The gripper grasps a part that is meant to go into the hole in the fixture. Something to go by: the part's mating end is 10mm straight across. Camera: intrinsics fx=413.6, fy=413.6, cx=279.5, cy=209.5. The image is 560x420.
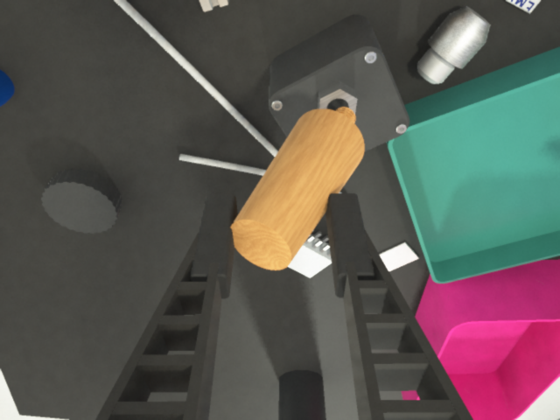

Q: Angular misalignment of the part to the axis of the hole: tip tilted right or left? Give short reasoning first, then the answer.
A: Tip at x=345, y=116
50 mm back along its center line: x=300, y=184
If it were straight, that would be at x=361, y=192
The difference has a component of 58.9 px left
At about 2.82 px/mm, that's 58.9 / 2.82 = 20.9 mm
Its tail end leans asin(20.9 / 50) = 25° that way, so its tip points right
Final answer: Right
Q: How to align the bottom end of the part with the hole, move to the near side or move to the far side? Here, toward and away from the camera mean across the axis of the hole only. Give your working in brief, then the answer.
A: Tip at x=345, y=116, hole at x=337, y=108
Gap along the axis ≈ 12.6 mm
Pushed straight in, it lands at x=342, y=101
Its miss has a component of 5.3 px to the near side
Scale that way ≈ 1.89 px/mm
Offset = 5.3 / 1.89 = 2.8 mm
Final answer: Far side
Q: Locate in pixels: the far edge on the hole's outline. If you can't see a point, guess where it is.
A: x=339, y=117
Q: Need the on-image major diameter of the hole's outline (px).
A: 23 px
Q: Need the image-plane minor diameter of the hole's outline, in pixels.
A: 19 px
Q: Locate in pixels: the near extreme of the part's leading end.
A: x=343, y=106
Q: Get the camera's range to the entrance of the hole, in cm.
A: 20.0 cm
